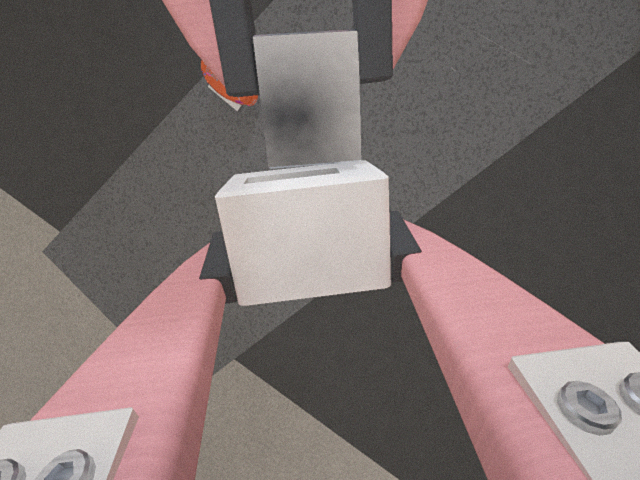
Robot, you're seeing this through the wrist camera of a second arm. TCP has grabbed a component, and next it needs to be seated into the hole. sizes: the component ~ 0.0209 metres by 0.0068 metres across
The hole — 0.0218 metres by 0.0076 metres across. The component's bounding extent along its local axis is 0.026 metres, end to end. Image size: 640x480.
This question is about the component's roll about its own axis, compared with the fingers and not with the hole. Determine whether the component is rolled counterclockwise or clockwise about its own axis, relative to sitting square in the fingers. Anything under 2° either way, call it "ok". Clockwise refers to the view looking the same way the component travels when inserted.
Counterclockwise
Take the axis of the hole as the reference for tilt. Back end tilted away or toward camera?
away
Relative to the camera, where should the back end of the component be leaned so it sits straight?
Toward the camera
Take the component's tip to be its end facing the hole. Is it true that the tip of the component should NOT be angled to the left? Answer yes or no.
yes
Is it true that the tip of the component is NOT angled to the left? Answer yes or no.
no
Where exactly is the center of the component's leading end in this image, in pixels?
(314, 163)
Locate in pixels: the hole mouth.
(292, 175)
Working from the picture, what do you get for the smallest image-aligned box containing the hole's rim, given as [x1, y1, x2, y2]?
[243, 167, 340, 184]
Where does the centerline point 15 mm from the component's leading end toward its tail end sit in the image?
(309, 94)
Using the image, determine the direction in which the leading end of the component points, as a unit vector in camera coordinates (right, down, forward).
[0.07, 0.94, 0.34]
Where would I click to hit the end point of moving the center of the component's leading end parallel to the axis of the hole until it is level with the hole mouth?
(315, 172)
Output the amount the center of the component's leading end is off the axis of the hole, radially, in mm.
5.6
